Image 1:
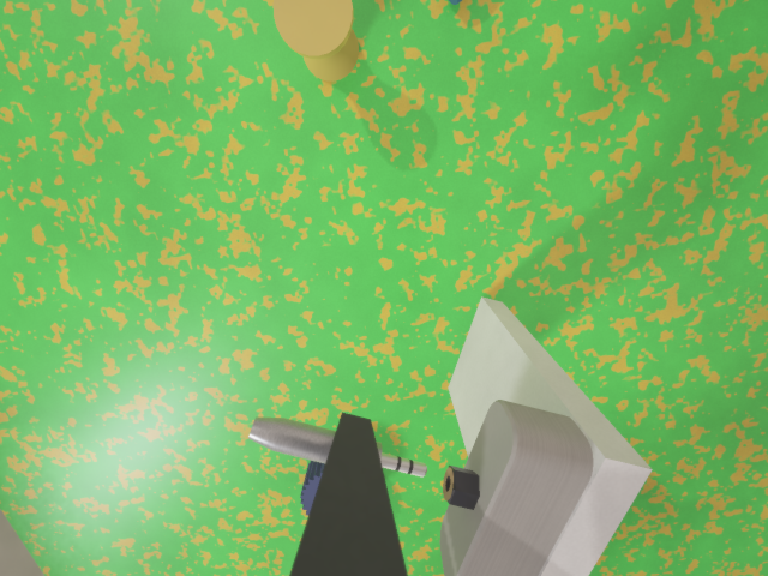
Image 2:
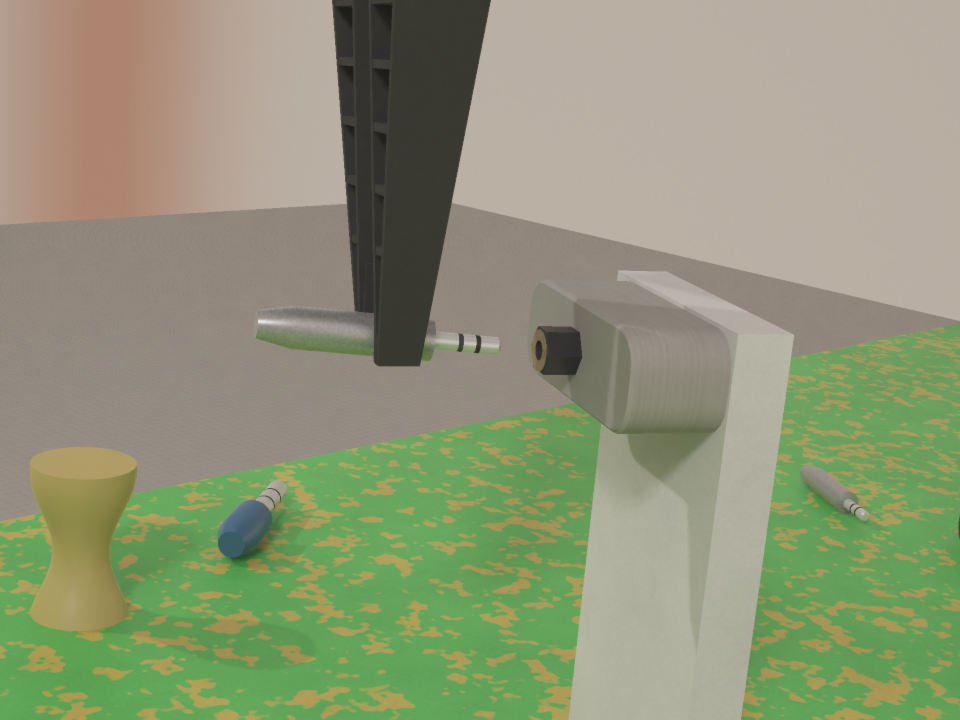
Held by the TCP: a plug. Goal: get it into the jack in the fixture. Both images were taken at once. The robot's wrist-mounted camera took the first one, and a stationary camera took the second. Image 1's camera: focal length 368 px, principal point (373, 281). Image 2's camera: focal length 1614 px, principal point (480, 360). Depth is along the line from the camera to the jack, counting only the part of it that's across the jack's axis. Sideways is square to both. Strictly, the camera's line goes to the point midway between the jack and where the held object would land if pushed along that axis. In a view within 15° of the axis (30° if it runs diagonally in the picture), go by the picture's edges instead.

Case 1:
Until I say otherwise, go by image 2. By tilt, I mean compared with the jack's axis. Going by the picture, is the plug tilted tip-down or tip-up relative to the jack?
tip-down
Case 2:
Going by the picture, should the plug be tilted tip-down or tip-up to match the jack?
tip-up
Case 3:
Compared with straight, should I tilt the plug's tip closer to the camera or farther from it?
Farther from the camera.
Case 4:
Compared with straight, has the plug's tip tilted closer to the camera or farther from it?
Closer to the camera.
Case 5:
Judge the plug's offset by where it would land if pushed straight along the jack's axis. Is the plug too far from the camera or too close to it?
Too far from the camera, by 2 mm.
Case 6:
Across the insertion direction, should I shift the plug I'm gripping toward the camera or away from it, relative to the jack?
I should shift it toward the camera.
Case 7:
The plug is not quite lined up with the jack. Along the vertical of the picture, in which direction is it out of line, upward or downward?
Upward
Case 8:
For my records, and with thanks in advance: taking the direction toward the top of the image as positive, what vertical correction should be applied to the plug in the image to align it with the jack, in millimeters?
-1 mm
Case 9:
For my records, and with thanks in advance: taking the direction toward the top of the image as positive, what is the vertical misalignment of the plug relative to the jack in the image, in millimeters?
+1 mm
